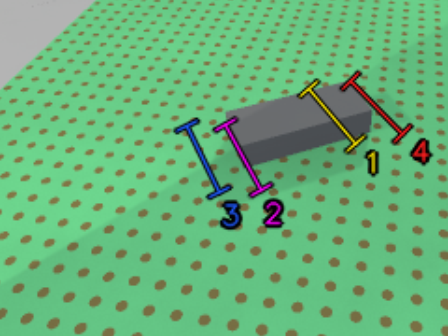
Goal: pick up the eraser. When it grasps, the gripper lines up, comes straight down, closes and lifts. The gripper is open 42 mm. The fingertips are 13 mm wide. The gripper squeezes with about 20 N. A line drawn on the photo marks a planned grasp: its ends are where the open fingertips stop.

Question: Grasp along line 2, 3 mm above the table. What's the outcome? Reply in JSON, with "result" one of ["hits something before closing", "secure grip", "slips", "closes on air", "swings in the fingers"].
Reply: {"result": "secure grip"}
